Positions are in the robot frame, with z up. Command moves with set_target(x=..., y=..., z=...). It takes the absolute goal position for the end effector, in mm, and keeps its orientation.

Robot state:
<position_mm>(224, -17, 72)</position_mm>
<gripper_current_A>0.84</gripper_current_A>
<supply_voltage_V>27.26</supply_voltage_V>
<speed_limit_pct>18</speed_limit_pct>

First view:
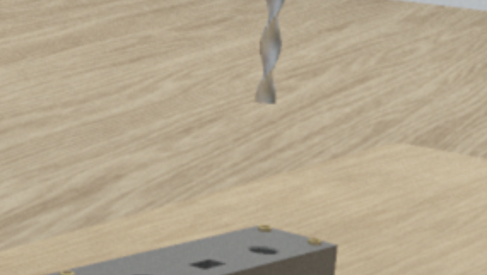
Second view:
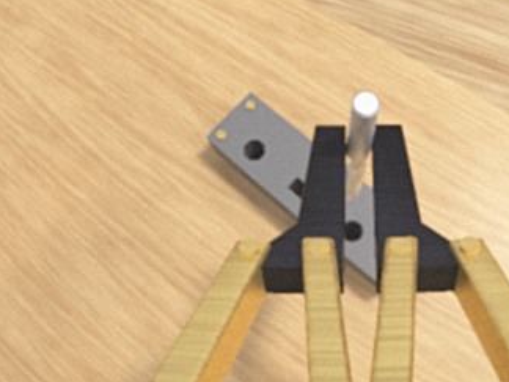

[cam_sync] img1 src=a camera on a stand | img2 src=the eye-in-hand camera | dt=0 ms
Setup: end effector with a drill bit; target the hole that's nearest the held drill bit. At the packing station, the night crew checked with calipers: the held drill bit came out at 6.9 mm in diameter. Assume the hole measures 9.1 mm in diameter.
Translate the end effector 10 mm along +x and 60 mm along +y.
set_target(x=234, y=43, z=72)
